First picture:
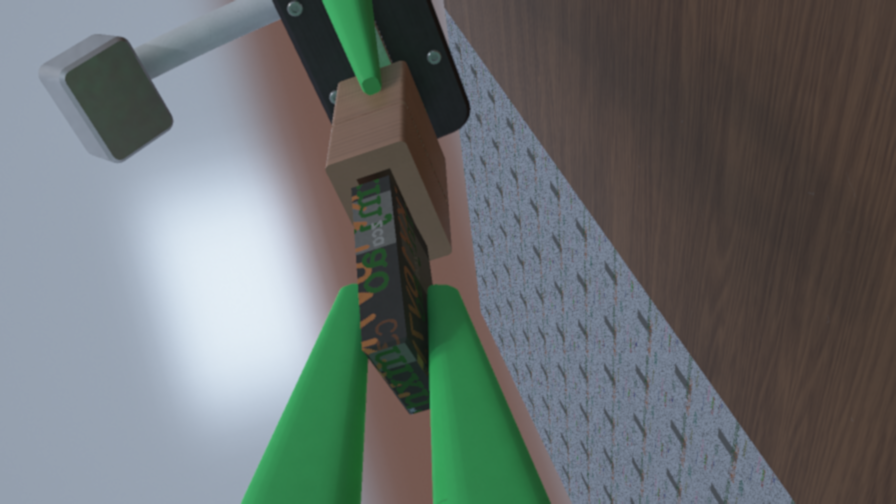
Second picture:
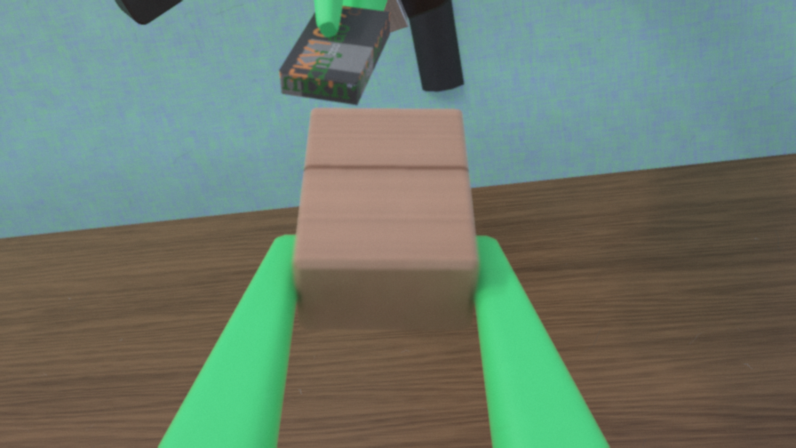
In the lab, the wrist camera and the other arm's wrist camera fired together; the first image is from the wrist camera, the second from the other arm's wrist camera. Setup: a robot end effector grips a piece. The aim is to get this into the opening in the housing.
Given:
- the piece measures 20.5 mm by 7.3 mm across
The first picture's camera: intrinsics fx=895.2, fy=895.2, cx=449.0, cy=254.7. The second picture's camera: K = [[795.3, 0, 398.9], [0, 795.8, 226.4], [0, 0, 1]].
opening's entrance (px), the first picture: (390, 211)
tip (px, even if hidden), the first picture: (390, 216)
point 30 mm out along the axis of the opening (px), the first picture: (388, 291)
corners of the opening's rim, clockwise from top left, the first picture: (356, 179), (390, 168), (423, 242), (391, 252)
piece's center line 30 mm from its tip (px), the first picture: (404, 344)
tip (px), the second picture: (317, 89)
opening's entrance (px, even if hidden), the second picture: (386, 144)
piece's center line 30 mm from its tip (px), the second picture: (349, 30)
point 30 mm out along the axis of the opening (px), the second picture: (387, 68)
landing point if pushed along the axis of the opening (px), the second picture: (308, 169)
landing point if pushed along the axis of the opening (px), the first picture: (392, 136)
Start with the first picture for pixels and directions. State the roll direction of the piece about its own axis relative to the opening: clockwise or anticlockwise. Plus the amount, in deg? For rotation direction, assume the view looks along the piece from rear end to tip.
0 degrees
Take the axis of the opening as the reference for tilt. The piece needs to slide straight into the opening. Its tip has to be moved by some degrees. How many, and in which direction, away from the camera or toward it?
12 degrees, away from the camera.
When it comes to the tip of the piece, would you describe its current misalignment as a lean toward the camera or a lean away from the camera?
Toward
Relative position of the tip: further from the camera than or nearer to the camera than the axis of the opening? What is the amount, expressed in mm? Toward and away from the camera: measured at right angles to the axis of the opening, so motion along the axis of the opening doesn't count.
nearer, 19.2 mm
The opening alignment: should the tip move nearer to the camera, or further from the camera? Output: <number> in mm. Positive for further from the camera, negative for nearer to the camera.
19.2
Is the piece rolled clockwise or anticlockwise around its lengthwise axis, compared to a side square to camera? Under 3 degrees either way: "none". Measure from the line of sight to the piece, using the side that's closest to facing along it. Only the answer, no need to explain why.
anticlockwise
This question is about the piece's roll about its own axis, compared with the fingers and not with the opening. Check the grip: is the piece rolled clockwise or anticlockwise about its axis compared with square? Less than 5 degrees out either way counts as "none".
anticlockwise
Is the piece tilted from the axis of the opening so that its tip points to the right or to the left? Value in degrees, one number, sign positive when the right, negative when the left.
-5
